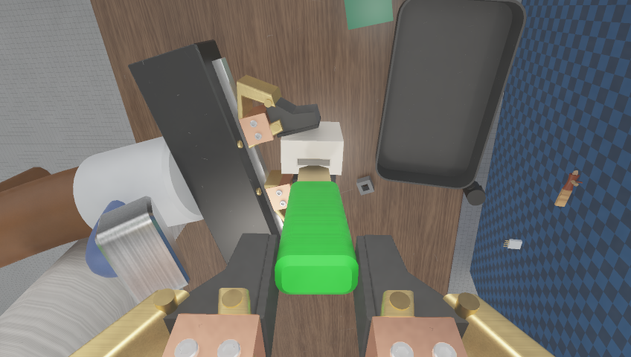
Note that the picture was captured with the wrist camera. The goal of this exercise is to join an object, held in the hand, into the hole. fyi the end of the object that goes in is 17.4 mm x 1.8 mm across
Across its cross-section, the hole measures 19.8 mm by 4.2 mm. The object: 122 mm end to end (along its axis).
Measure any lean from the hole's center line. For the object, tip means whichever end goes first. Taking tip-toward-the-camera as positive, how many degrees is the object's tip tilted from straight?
-10 degrees
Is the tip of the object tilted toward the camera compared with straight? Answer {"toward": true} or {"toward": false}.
{"toward": false}
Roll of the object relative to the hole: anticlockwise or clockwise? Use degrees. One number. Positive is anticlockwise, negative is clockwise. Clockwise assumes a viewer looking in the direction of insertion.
+1
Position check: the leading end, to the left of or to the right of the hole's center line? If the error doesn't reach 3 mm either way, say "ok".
ok
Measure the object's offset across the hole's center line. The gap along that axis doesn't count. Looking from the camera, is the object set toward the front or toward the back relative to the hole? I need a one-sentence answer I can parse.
It is set toward the back.
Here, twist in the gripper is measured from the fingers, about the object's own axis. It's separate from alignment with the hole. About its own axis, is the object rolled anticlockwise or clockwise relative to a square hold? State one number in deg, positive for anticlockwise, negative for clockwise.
0
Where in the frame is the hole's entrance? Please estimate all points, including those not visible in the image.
(313, 162)
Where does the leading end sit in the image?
(313, 166)
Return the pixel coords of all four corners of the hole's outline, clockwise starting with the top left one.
(297, 159), (330, 160), (329, 166), (297, 165)
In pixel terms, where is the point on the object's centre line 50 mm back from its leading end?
(314, 192)
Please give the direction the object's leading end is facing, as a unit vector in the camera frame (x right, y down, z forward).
[-0.01, -0.29, 0.96]
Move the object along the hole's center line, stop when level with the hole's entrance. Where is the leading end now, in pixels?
(313, 166)
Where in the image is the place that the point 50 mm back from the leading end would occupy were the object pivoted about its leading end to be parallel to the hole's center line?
(314, 209)
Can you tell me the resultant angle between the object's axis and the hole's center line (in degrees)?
10°
